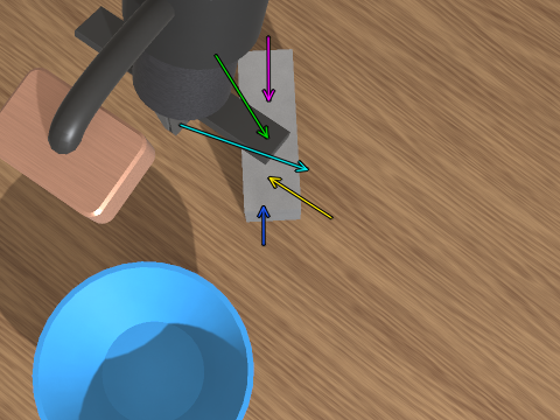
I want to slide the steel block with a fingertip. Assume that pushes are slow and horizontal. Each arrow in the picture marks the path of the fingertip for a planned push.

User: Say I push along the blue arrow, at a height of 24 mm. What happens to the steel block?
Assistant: It slides along with almost no turn.
